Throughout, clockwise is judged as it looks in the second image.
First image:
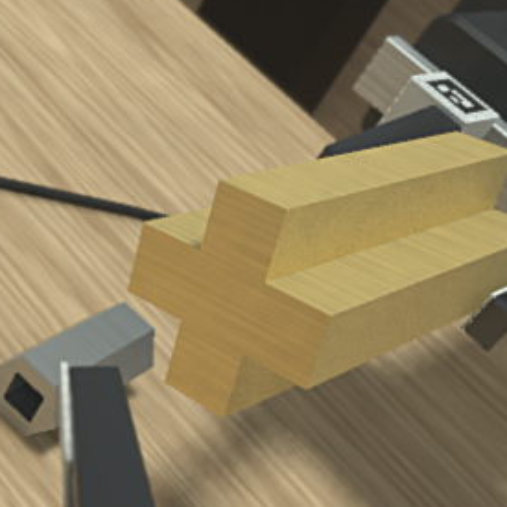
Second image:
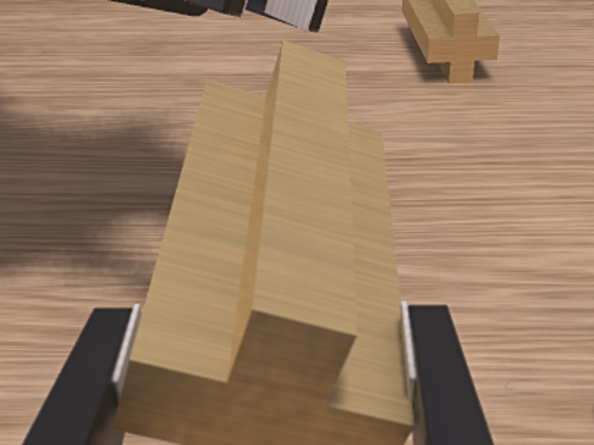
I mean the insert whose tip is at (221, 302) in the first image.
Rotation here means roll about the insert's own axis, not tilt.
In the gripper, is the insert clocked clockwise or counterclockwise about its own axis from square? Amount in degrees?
19° clockwise
